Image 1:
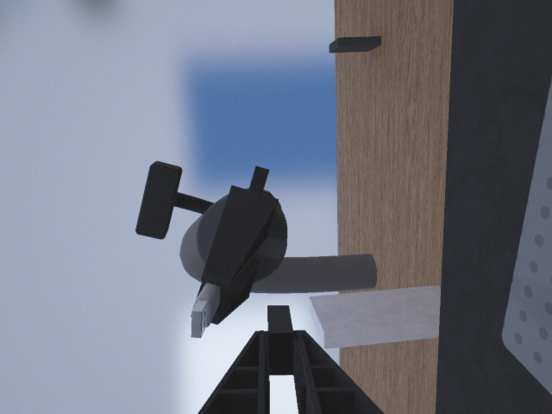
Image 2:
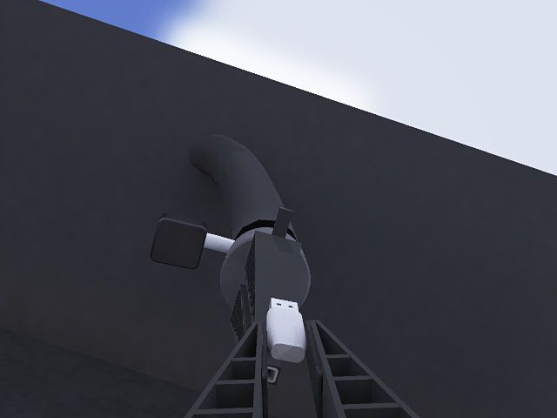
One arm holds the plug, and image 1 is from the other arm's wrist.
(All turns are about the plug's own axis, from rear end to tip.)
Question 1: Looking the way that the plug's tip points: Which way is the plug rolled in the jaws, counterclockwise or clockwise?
Clockwise
